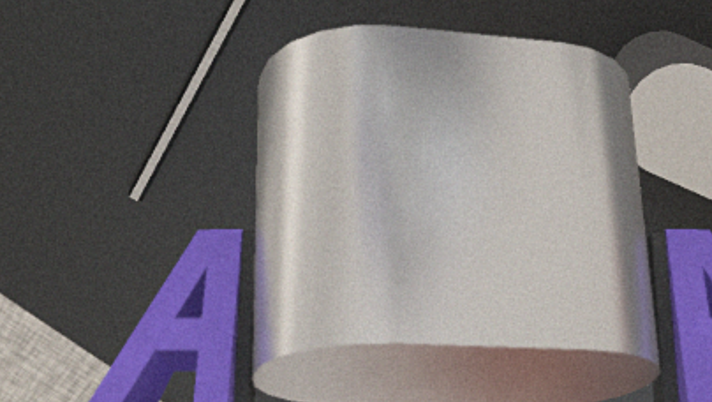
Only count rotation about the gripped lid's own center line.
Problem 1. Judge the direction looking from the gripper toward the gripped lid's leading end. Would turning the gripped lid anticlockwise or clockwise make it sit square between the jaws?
anticlockwise
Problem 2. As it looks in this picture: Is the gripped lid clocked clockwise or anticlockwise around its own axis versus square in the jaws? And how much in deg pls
clockwise, 13°
